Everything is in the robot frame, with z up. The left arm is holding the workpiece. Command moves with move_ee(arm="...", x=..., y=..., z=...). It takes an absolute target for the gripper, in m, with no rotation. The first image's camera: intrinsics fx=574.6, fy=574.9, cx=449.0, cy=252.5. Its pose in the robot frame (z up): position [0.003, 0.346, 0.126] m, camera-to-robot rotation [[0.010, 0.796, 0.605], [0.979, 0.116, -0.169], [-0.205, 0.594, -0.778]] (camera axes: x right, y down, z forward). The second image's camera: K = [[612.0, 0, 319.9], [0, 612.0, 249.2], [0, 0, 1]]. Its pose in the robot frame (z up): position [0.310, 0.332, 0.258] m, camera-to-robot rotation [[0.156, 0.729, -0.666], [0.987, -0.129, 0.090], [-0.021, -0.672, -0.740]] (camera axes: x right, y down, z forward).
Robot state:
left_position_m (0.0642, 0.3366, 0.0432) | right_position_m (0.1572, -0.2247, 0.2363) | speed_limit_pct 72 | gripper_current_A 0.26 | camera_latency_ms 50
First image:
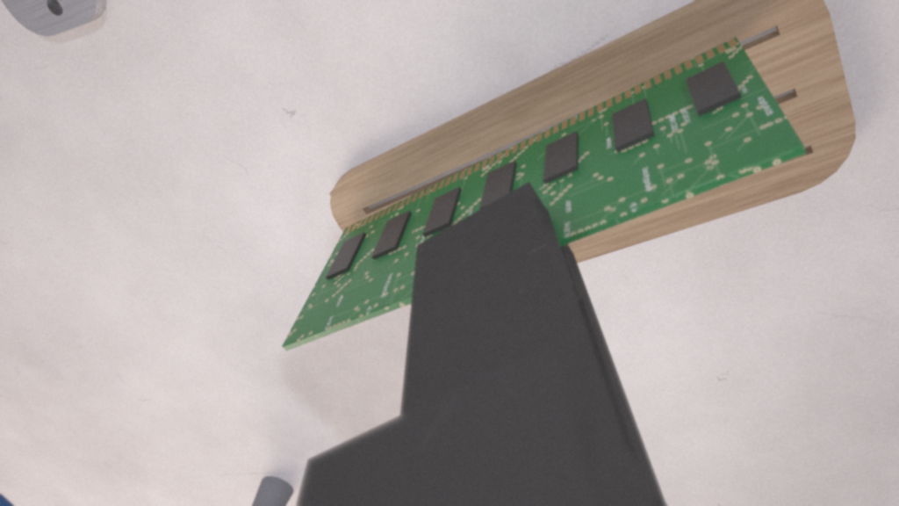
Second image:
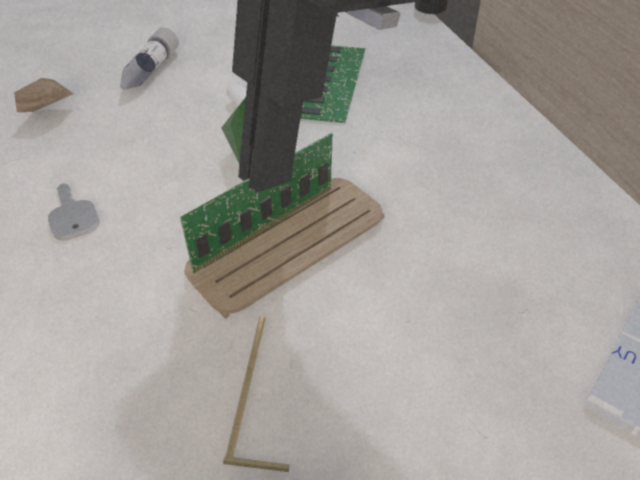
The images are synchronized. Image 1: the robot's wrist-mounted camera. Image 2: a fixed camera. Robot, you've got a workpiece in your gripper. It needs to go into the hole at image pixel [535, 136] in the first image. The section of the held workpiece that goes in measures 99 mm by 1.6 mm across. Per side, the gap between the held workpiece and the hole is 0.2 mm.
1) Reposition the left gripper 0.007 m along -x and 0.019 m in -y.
move_ee(arm="left", x=0.0572, y=0.3176, z=0.0432)
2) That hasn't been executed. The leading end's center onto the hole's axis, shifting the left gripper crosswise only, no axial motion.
move_ee(arm="left", x=0.0608, y=0.3423, z=0.0432)
